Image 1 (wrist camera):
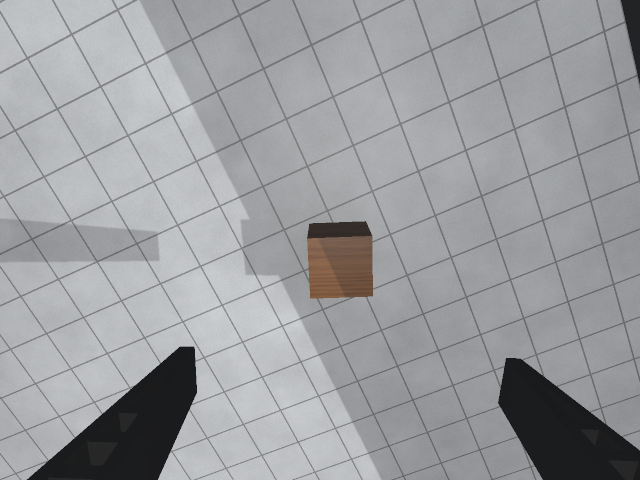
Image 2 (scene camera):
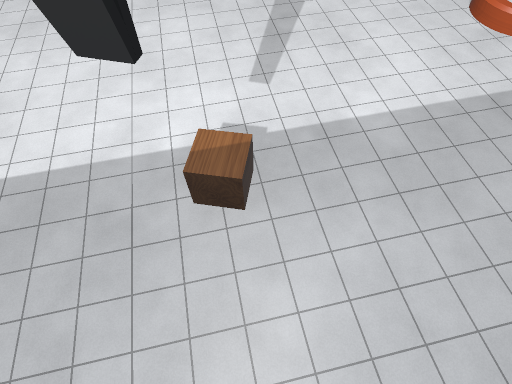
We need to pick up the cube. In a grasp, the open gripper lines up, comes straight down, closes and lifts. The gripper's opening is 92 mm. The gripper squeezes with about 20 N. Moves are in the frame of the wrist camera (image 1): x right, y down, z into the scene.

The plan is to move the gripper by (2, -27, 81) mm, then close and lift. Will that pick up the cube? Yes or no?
No

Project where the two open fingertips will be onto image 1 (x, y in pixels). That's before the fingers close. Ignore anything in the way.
(248, 263) and (432, 269)
